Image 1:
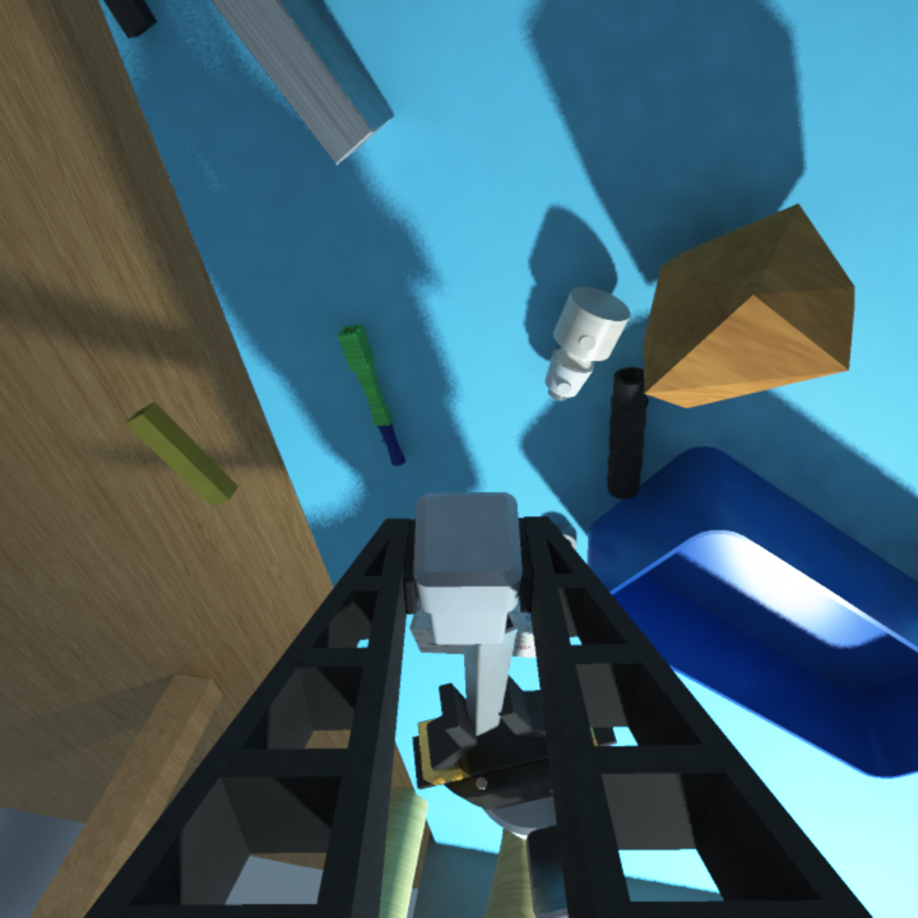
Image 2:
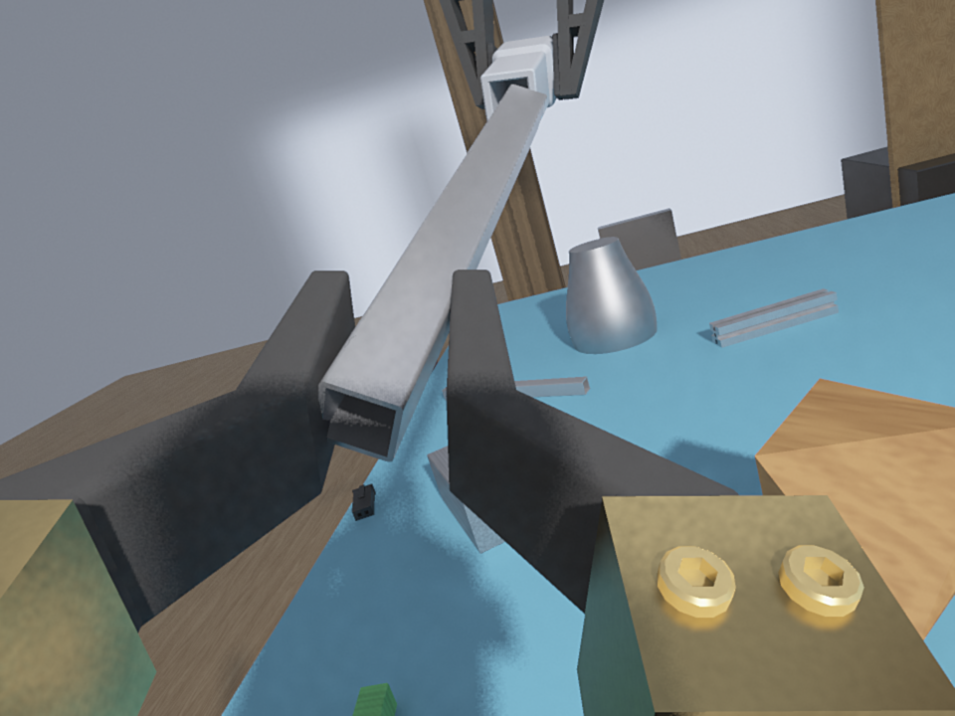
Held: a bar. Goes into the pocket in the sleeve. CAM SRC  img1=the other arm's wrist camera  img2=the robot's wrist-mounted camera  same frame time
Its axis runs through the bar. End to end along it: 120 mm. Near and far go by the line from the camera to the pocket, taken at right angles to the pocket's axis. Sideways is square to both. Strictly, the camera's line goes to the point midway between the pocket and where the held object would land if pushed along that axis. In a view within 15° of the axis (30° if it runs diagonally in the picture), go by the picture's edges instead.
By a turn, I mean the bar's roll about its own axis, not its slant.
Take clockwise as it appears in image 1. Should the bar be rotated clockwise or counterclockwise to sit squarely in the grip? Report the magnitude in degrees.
Clockwise, 13 degrees
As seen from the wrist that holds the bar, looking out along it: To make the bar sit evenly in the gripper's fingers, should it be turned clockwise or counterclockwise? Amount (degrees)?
Counterclockwise, 13 degrees
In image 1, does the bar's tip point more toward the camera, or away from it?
Toward
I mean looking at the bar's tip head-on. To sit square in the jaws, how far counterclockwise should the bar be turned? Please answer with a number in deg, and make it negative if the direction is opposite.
-13
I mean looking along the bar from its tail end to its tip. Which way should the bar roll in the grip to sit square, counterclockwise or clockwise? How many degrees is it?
Counterclockwise, 13 degrees
